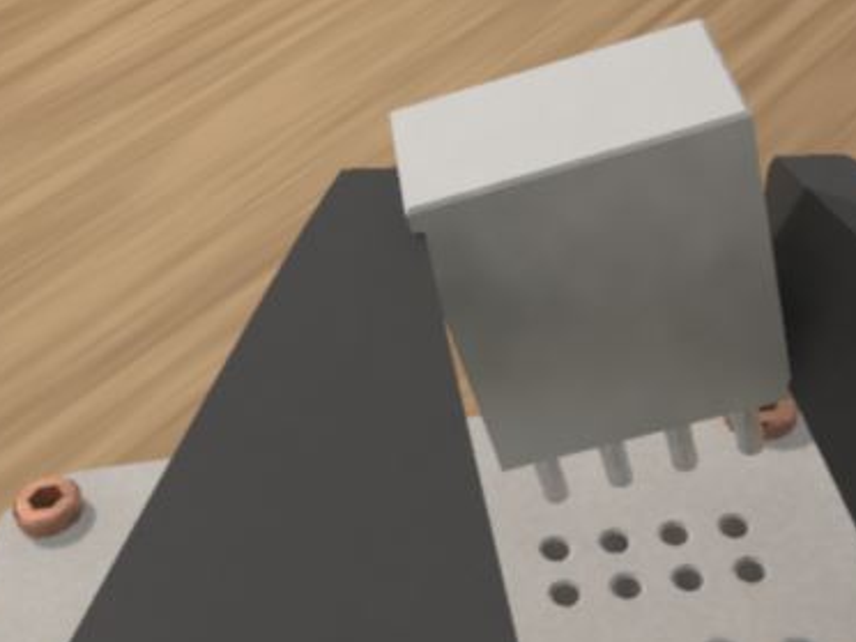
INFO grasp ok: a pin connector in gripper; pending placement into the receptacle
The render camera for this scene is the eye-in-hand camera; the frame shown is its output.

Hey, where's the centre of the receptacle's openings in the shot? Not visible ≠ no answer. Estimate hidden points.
x=651, y=558

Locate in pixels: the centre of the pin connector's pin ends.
x=645, y=445

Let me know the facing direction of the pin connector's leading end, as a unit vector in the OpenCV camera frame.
[0.31, 0.71, 0.63]

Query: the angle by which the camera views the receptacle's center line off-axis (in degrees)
43

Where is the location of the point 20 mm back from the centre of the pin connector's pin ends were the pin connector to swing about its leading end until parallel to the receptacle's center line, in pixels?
x=635, y=235

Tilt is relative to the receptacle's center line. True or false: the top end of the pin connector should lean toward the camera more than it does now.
False

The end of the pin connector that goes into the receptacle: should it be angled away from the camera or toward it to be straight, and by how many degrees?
Toward the camera, 9°

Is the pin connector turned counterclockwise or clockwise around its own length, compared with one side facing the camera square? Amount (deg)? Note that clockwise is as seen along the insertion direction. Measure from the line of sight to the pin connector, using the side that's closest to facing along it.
2° counterclockwise

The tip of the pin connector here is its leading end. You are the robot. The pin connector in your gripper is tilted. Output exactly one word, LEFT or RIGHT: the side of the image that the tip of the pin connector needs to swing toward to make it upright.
LEFT

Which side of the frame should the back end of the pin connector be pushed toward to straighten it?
Right
